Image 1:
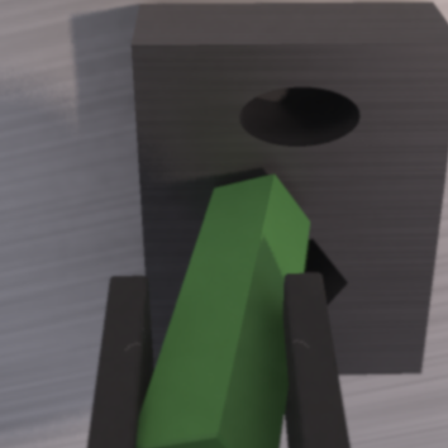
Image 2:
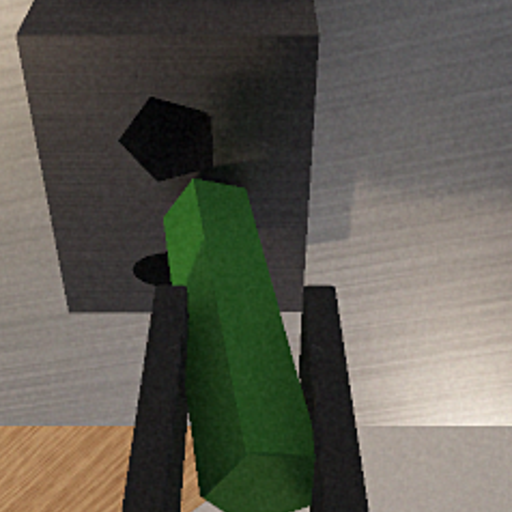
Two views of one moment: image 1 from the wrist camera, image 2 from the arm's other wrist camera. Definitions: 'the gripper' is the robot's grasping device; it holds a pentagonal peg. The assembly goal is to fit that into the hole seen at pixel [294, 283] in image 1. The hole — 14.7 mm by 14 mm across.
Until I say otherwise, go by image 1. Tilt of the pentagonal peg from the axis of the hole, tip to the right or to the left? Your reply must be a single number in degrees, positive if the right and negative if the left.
9
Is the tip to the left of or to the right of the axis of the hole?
left
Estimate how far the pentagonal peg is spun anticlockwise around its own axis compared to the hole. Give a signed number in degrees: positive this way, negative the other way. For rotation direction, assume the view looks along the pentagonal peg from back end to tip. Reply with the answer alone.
0
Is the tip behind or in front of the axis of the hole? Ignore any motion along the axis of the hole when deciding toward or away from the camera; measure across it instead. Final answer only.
in front
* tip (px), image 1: (257, 217)
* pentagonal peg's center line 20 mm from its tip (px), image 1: (238, 299)
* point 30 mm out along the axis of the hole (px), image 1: (314, 420)
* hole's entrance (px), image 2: (170, 140)
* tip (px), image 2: (208, 212)
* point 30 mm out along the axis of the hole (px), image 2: (152, 273)
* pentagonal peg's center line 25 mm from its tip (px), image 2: (231, 322)
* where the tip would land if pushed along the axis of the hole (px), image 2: (209, 205)
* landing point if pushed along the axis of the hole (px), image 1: (256, 210)
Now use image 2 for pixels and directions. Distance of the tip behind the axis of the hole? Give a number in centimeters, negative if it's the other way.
1.10
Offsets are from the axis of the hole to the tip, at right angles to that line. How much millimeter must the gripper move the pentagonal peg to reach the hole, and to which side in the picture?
6.8 mm to the left
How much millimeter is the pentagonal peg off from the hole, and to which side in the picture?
6.8 mm to the right
